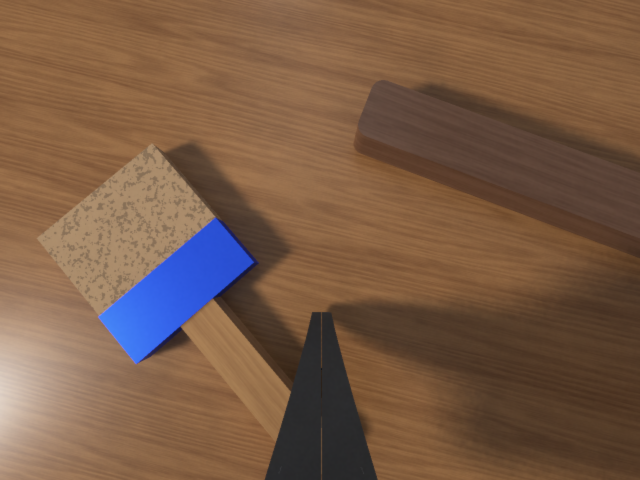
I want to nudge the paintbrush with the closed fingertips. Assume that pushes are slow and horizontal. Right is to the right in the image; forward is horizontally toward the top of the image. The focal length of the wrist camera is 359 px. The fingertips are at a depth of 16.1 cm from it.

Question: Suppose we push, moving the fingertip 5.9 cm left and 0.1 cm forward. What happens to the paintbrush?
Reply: It slides, and turns clockwise by about 20° (seen from above).
